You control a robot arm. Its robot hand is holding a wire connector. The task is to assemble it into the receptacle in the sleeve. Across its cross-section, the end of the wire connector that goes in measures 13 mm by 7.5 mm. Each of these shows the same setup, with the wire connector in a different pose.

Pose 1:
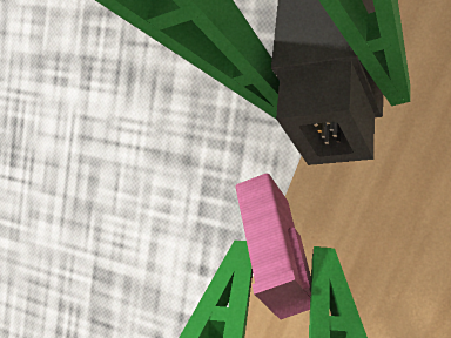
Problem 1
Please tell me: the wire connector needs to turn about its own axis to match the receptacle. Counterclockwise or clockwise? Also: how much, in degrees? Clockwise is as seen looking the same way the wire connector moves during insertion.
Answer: Counterclockwise, 1°
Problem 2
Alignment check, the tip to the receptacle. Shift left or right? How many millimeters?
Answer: Right, 12.4 mm
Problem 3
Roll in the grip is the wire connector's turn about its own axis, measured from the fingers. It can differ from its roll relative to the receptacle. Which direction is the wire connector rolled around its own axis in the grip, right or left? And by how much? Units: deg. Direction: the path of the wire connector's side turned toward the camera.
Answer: Left, 22°
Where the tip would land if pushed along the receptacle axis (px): (266, 154)

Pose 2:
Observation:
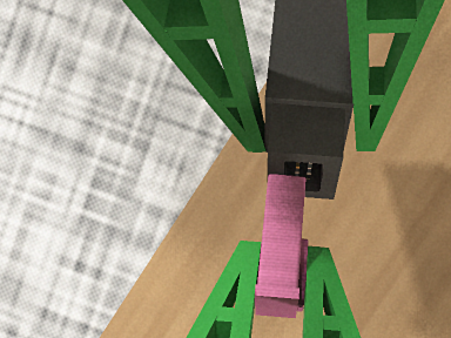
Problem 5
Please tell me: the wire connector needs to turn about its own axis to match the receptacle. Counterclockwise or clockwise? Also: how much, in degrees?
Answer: 0°
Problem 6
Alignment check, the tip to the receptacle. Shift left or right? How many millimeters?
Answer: Right, 3.2 mm
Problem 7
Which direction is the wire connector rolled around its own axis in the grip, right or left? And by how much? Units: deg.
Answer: 0°
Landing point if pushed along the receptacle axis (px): (287, 178)

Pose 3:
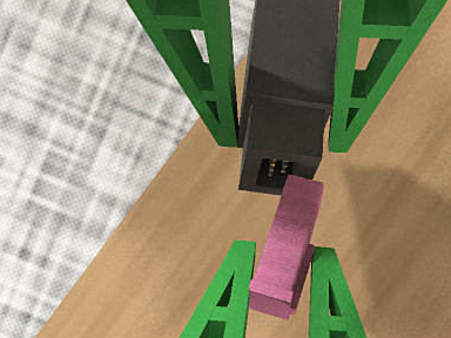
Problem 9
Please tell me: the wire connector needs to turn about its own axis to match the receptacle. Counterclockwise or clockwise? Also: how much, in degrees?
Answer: Clockwise, 7°
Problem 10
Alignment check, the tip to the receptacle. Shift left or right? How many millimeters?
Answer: Left, 5.9 mm
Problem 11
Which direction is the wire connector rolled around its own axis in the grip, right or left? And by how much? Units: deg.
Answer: 0°
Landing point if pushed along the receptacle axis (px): (305, 179)

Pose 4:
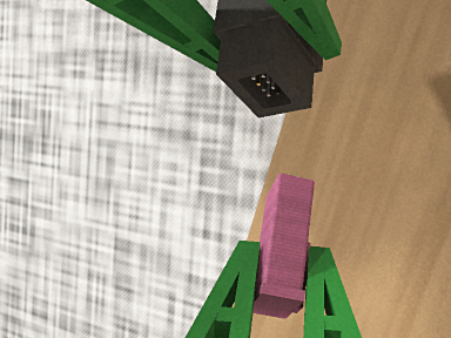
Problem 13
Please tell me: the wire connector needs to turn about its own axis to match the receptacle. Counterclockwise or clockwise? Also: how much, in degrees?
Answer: Counterclockwise, 40°
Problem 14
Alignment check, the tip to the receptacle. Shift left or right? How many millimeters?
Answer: Left, 7.3 mm
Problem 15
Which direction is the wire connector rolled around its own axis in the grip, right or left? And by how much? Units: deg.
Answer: Right, 12°
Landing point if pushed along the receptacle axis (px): (298, 77)

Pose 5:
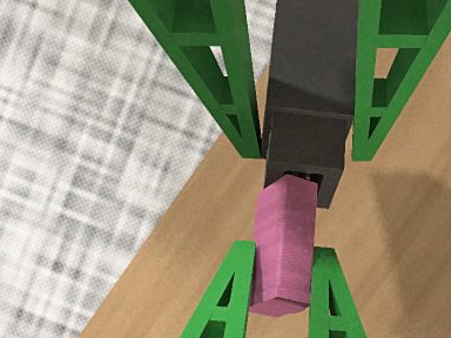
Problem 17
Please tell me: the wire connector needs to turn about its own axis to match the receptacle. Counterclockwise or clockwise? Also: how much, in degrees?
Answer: Counterclockwise, 25°
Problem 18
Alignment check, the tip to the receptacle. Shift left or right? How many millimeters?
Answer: Right, 2.8 mm
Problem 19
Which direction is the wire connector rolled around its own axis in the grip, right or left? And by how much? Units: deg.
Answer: Right, 28°
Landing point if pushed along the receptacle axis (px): (287, 187)

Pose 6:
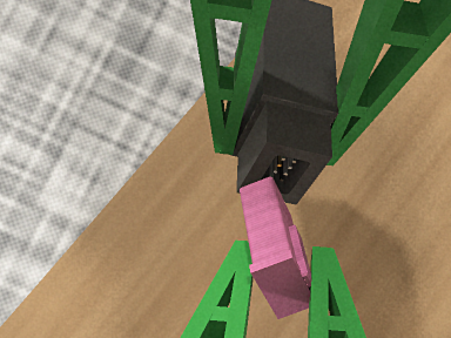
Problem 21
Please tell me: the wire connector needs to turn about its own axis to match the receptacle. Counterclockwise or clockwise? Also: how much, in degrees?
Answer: Clockwise, 39°
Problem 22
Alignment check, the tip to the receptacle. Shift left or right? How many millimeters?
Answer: Right, 3.6 mm
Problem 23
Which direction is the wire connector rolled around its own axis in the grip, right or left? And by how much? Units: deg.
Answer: Left, 23°
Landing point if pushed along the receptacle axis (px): (266, 177)

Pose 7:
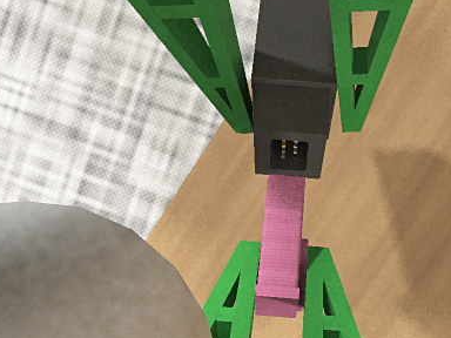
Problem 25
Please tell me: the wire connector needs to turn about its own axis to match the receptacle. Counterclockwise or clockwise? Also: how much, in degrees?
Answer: 0°
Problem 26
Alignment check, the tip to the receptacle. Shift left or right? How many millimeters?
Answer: 0.0 mm
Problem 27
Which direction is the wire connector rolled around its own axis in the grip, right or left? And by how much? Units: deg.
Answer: 0°
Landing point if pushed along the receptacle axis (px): (288, 155)

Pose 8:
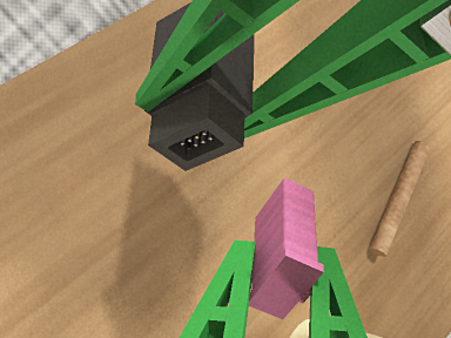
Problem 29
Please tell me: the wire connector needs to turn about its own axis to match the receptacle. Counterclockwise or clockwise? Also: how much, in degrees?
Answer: Clockwise, 25°
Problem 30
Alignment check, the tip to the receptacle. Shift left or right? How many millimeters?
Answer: Left, 21.2 mm
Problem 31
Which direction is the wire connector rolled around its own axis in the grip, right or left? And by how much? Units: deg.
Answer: Right, 27°
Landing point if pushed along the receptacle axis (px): (283, 99)
